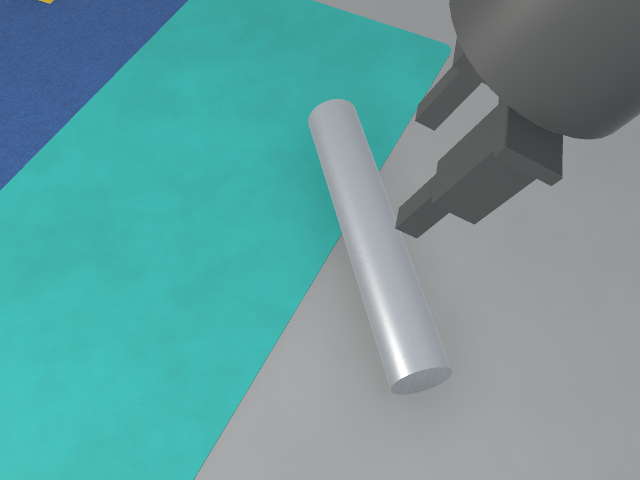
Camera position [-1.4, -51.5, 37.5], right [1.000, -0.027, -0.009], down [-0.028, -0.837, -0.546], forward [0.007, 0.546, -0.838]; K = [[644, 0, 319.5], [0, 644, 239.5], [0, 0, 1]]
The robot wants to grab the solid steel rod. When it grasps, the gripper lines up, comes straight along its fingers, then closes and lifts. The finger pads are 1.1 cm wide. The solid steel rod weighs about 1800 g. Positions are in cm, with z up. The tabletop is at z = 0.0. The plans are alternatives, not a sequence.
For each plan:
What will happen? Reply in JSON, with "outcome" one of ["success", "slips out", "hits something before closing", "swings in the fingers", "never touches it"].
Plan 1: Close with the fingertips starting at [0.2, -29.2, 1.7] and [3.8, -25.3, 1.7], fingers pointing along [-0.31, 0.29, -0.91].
{"outcome": "hits something before closing"}
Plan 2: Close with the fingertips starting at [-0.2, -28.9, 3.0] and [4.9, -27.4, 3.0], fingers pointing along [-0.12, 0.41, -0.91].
{"outcome": "slips out"}
